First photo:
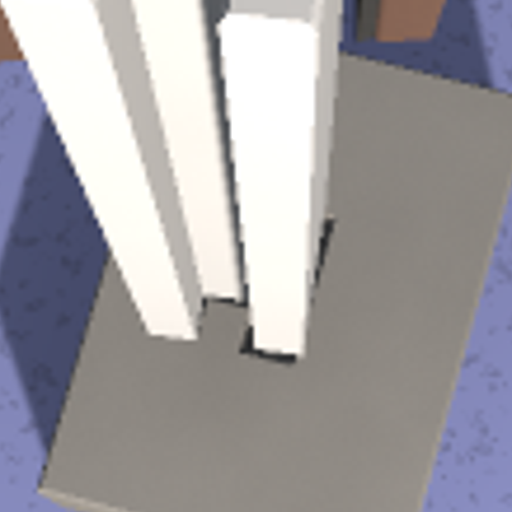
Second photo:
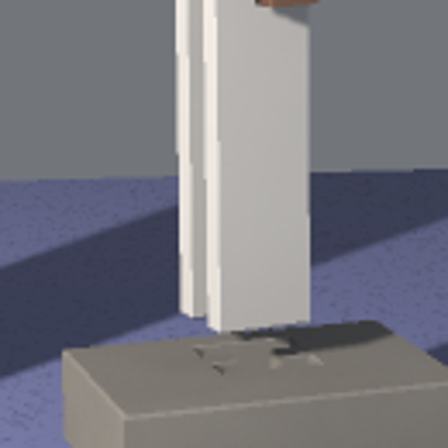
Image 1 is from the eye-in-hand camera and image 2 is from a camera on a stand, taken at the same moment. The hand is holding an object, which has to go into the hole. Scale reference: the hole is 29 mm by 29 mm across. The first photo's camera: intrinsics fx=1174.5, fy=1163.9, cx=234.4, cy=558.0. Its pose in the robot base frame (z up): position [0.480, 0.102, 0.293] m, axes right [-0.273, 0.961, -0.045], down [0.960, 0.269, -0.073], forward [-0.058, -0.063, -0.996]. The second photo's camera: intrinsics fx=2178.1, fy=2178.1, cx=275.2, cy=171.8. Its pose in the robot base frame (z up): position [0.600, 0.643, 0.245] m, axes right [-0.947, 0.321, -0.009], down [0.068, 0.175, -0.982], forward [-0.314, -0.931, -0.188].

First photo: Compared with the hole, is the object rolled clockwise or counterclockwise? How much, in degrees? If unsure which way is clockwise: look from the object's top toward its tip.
7 degrees counterclockwise
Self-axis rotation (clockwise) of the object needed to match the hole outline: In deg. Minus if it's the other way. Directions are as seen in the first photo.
7
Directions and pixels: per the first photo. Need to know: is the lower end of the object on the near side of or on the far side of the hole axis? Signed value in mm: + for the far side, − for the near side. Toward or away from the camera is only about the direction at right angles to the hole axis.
-3.8
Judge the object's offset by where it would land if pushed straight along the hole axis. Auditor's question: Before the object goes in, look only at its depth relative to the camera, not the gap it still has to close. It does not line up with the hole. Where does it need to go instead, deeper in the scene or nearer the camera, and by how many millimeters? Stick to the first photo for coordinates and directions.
Deeper in the scene, 3.8 mm
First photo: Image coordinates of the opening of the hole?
x=237, y=270
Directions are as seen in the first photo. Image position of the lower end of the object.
x=237, y=271
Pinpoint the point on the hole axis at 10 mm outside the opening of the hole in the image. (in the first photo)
x=235, y=252
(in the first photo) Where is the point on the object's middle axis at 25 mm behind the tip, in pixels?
x=230, y=220
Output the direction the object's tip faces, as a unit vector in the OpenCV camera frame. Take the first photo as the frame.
[0.05, 0.07, 1.00]
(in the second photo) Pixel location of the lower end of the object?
x=244, y=318
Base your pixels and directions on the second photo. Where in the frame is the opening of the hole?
x=255, y=354
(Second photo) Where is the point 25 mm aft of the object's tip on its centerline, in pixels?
x=243, y=232
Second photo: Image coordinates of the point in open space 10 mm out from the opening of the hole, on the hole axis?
x=255, y=320
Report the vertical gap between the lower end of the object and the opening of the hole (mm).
11.2
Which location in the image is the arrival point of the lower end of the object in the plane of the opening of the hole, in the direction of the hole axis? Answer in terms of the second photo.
x=245, y=356
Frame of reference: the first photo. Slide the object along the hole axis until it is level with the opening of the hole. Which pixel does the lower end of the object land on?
x=240, y=290
